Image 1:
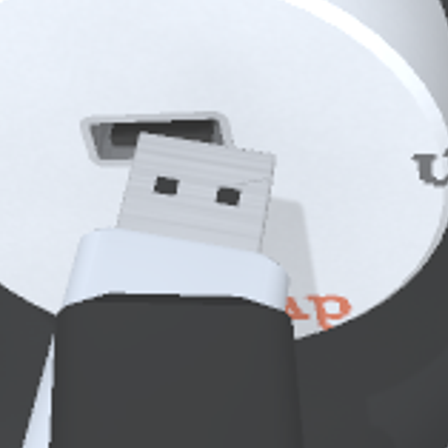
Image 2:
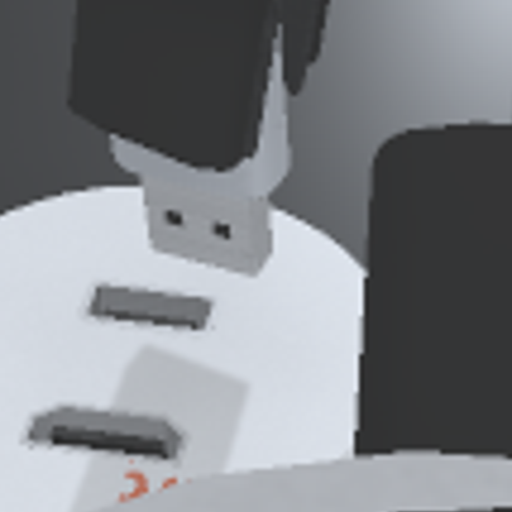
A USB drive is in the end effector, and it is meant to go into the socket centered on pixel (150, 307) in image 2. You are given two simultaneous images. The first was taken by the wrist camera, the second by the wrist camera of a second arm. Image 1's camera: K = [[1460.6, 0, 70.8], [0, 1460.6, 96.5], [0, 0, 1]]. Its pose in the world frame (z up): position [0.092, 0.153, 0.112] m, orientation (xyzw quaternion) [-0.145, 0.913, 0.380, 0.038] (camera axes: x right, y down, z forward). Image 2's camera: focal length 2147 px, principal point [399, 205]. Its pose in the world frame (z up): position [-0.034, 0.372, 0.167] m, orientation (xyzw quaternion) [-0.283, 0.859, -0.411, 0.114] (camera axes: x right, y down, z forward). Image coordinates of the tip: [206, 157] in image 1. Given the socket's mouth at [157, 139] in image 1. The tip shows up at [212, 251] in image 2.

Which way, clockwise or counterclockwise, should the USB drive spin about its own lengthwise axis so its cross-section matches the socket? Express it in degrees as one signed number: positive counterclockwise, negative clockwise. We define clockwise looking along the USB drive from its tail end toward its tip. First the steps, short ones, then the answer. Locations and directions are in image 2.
Across its tip, its midline runs from [159, 237] to [265, 265]
Matched to the socket, that would run from [155, 246] to [269, 255]
So it's rolled about 13° clockwise
=> +13
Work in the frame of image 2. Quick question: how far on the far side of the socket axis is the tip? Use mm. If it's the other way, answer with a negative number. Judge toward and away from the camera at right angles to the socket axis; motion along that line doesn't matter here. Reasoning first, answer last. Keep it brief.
Image 2: tip at [212, 251], socket at [150, 307]
Image 1: tip at [206, 157], socket at [157, 139]
Let g be the gap along the axis, d the offset away from image 2's camera, and s the offset to the right in image 2
s ≈ 6.5 mm
In image 2 it looks 5.4 mm out along the axis: 0.74 g + 0.67 d - 0.01 s = 5.4
In image 1 it looks 0.7 mm out along the axis: 0.72 g - 0.59 d - 0.38 s = 0.7
Solving: g = 5.8 mm, d = 1.7 mm
=> +1.7
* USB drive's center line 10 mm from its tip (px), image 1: [187, 247]
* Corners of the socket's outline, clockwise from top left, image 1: [88, 123], [218, 118], [226, 155], [99, 160]
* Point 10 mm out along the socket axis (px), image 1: [141, 219]
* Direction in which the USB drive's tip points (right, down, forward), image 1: [0.22, -0.72, 0.66]
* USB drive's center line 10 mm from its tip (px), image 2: [203, 177]
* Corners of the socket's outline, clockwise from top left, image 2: [98, 284], [214, 299], [204, 331], [86, 315]
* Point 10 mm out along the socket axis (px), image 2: [146, 233]
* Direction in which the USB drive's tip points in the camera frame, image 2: [0.03, 0.74, 0.67]
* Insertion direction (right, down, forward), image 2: [-0.04, 0.77, 0.64]
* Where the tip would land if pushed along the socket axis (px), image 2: [213, 293]
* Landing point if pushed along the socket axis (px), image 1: [213, 111]
